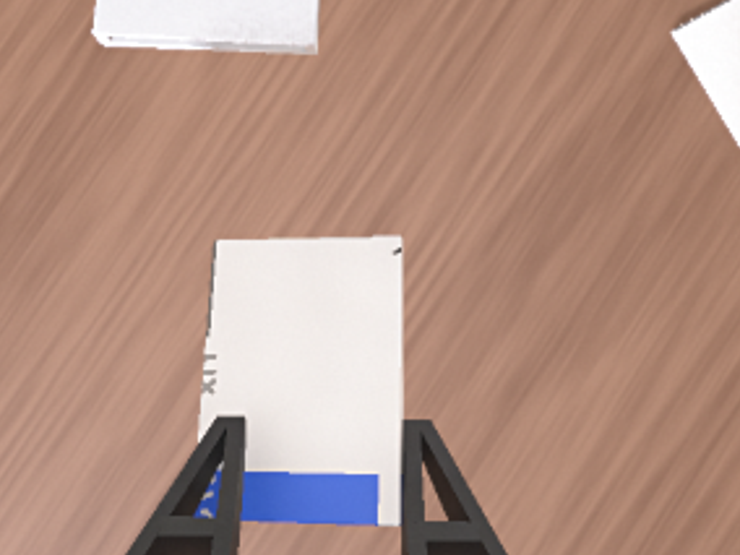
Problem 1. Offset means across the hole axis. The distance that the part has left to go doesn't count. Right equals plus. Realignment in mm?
-14.2 mm

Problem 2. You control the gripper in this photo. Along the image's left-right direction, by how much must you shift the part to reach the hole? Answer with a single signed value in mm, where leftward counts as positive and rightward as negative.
+14.2 mm

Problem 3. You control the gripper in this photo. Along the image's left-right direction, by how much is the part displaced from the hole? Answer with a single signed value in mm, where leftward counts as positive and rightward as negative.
-14.2 mm

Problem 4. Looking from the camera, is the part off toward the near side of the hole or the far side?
Far side

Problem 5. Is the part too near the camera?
No

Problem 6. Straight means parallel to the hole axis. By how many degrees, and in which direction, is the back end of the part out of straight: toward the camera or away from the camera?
8°, toward the camera
